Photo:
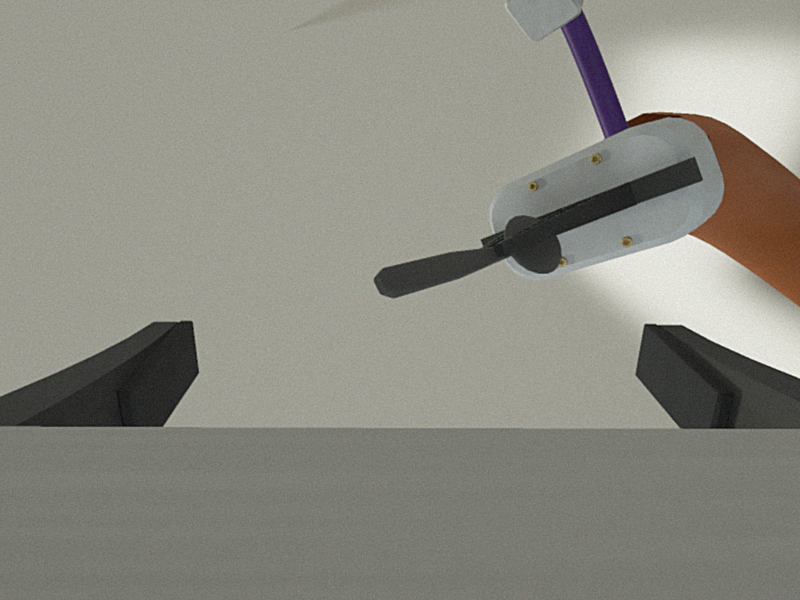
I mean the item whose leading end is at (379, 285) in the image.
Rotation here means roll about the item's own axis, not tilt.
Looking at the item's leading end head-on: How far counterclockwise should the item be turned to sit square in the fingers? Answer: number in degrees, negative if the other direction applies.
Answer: -11.9
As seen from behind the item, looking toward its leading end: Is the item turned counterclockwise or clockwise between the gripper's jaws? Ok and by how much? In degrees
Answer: Clockwise, 11.9°
